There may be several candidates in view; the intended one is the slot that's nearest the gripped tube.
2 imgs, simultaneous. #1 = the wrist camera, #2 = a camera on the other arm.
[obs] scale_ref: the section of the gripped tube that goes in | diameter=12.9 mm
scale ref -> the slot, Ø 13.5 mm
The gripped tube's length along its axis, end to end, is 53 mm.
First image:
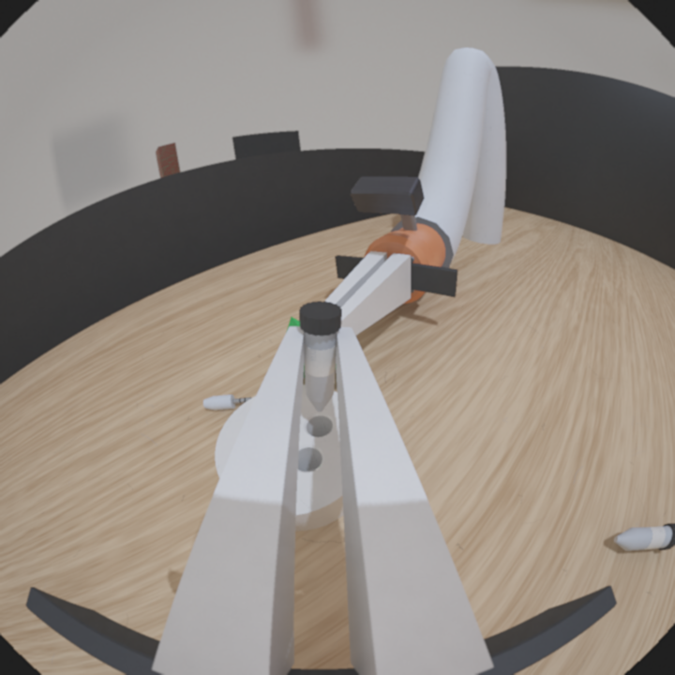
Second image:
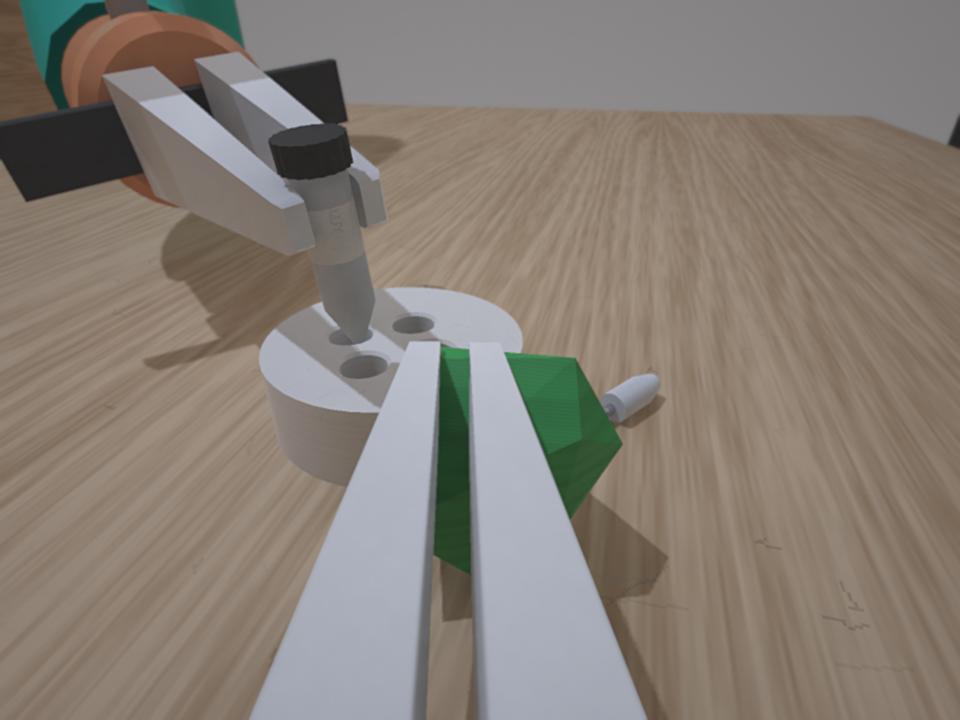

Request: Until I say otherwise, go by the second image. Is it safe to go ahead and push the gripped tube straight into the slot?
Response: No. Tilt the gripped tube's rear end 5° right and 6° to the far side, pivoting on its tip. Move the gripped tube 3 mm to the far side. Then slide it straight in.
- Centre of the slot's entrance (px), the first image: [319, 424]
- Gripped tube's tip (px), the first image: [319, 409]
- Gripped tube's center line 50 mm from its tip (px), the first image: [320, 316]
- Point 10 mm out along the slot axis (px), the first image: [316, 412]
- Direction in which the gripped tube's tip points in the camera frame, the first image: [-0.03, 0.86, 0.52]
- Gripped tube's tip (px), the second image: [359, 340]
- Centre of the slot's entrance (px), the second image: [363, 364]
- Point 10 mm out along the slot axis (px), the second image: [359, 332]
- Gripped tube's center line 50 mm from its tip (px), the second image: [311, 148]
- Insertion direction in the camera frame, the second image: [0.00, 0.86, 0.50]
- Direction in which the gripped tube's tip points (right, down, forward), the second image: [0.07, 0.79, 0.61]
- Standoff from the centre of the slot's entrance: 9 mm
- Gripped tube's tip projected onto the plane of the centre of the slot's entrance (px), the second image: [363, 369]
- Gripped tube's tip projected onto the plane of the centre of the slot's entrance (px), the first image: [321, 420]
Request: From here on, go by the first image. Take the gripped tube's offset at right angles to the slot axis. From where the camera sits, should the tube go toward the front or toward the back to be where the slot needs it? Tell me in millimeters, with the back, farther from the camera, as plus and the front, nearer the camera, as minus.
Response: -2 mm
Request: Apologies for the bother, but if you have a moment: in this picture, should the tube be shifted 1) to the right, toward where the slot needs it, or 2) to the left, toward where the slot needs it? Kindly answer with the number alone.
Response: 2
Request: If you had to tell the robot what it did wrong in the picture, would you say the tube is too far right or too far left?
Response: I'd say it's too far right.
